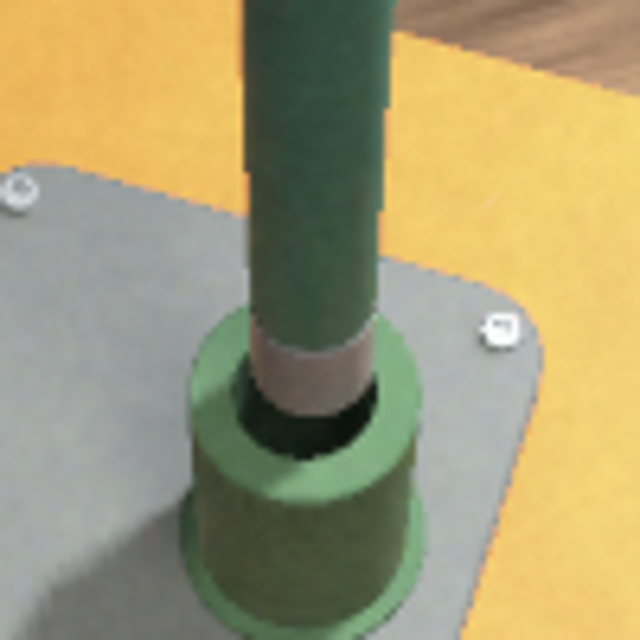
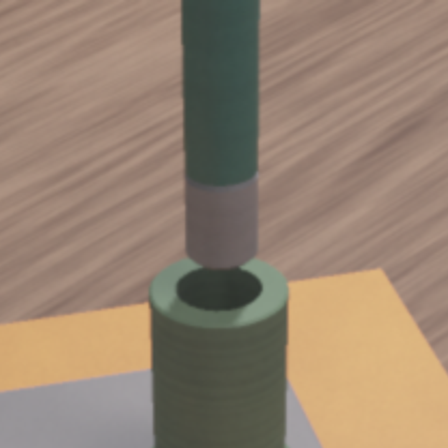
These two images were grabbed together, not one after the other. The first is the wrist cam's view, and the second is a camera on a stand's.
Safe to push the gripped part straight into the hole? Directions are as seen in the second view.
Yes. It's lined up and straight, so slide it straight in.
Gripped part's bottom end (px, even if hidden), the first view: [312, 365]
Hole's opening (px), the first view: [304, 392]
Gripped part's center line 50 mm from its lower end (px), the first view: [316, 71]
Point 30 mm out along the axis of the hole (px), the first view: [306, 238]
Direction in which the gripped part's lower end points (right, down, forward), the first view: [0.01, 0.35, 0.93]
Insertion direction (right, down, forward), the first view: [0.01, 0.36, 0.93]
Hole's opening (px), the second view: [218, 287]
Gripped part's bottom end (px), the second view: [221, 255]
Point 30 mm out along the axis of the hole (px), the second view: [217, 104]
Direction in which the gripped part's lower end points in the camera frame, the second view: [0.04, 0.75, 0.66]
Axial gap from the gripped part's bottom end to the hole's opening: 5.4 mm
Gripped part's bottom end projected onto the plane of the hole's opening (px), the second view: [221, 286]
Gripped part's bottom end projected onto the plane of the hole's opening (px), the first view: [311, 391]

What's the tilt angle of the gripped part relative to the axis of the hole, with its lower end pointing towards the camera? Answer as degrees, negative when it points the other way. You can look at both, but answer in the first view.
0.0
